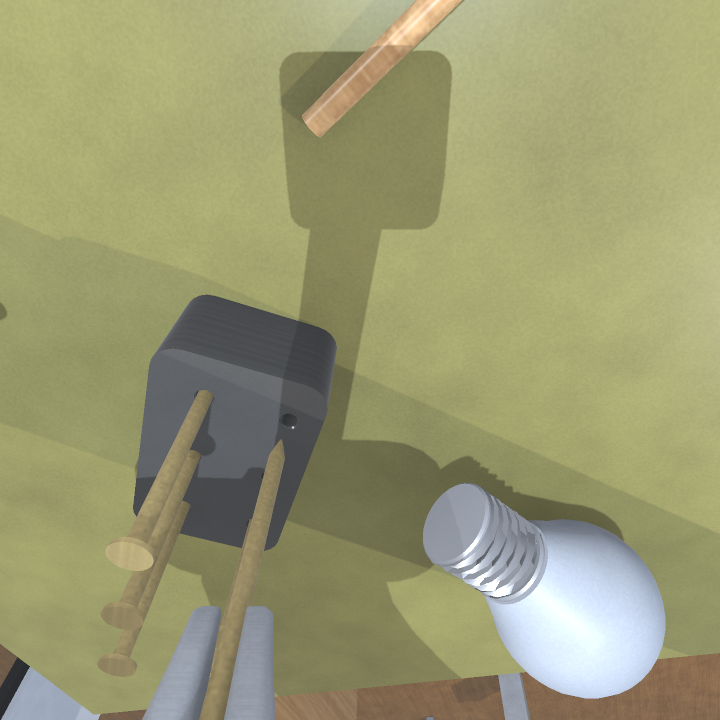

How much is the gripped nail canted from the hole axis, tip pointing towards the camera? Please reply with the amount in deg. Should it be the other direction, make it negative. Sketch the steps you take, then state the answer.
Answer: Tip at (281, 440)
50 mm back along its center line: (228, 652)
If it were straight, that would be at (228, 651)
The difference has a component of 0.7 px away from the camera
At about 3.0 px/mm, that's 0.7 / 3.0 = 0.2 mm
Its tail end leans asin(0.2 / 50) = 0° that way
So: 0
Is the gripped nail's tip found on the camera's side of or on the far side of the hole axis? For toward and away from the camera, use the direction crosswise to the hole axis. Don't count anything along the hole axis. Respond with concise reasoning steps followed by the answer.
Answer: Tip at (281, 440), hole at (289, 421)
Gap along the axis ≈ 4.9 mm
Pushed straight in, it lands at (284, 426)
Its miss has a component of 6.6 px away from the camera
Scale that way ≈ 2.98 px/mm
Offset = 6.6 / 2.98 = 2.2 mm
So: far side
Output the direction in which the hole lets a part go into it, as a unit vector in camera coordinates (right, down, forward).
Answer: [0.05, -0.57, 0.82]
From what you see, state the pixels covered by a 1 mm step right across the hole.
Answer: 4.0
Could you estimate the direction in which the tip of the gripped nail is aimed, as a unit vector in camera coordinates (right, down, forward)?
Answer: [0.05, -0.57, 0.82]
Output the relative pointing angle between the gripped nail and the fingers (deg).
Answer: 3
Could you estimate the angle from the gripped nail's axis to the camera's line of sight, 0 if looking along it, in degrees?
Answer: 45
